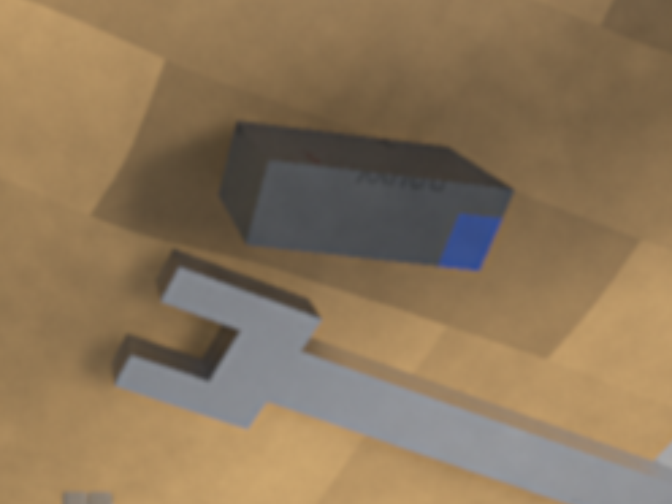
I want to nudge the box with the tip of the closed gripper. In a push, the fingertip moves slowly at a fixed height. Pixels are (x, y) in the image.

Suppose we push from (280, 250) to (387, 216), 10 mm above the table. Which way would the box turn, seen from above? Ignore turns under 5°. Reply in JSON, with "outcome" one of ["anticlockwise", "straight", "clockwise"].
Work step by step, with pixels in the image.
In the image, it goes mostly right.
The center of mass is at (353, 192). Projected to the push's height, it's at (344, 183).
The push's line passes below the center of mass.
Pushing right, below the center of mass, turns it counterclockwise.
Answer: {"outcome": "anticlockwise"}
